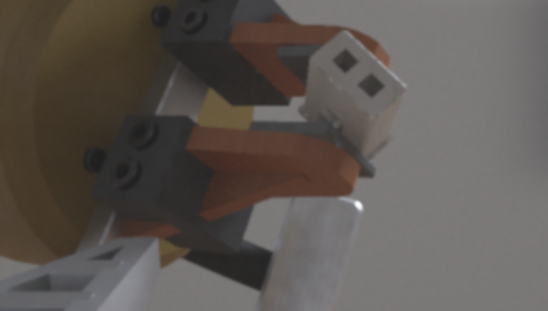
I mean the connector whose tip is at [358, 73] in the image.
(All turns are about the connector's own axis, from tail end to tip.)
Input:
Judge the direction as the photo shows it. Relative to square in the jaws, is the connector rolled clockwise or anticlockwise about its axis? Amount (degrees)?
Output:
Clockwise, 29°
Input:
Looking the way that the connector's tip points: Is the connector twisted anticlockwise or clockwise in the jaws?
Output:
Anticlockwise
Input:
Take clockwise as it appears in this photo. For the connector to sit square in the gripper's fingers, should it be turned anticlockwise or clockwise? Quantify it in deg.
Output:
Anticlockwise, 29°
